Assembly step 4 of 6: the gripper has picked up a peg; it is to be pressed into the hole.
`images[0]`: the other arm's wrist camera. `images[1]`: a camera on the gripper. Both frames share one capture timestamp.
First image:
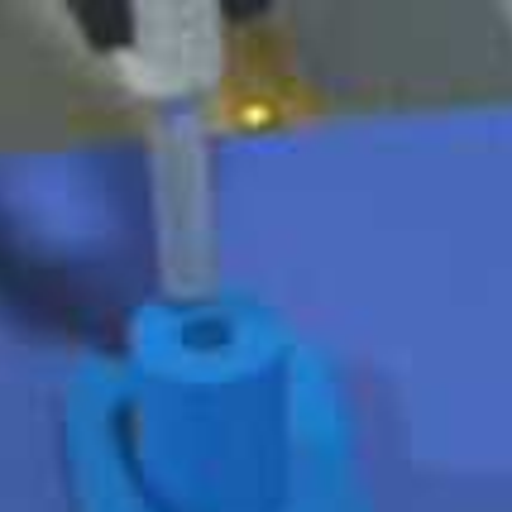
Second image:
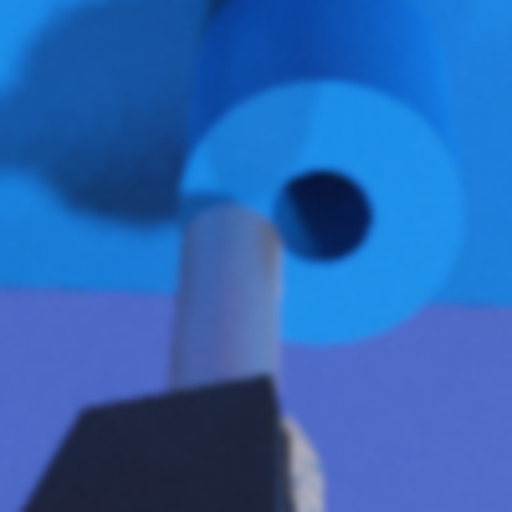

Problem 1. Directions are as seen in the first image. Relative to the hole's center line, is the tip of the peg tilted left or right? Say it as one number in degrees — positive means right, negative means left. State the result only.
1

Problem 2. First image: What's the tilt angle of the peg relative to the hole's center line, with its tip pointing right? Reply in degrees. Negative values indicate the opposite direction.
1

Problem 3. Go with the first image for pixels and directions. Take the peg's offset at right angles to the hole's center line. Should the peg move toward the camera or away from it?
toward

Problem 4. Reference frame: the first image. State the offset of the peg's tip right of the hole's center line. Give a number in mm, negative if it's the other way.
-1.5

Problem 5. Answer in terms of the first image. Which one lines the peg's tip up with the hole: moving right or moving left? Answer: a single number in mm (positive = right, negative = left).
1.5

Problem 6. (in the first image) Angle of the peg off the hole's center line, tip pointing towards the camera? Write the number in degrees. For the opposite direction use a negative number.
0
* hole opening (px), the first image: (207, 333)
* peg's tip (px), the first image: (189, 290)
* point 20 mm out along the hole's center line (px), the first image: (197, 163)
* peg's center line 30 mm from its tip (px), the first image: (168, 27)
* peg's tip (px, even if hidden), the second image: (230, 245)
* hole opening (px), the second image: (321, 217)
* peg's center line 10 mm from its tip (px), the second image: (225, 328)
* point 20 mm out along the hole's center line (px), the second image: (323, 385)
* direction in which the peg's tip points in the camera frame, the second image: [-0.01, -0.53, 0.85]
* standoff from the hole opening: 1.8 mm
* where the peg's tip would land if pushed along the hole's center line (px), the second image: (231, 231)
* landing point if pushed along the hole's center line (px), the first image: (190, 305)

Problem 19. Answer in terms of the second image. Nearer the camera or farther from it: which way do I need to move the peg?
Nearer the camera.

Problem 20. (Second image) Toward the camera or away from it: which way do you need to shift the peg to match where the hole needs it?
Toward
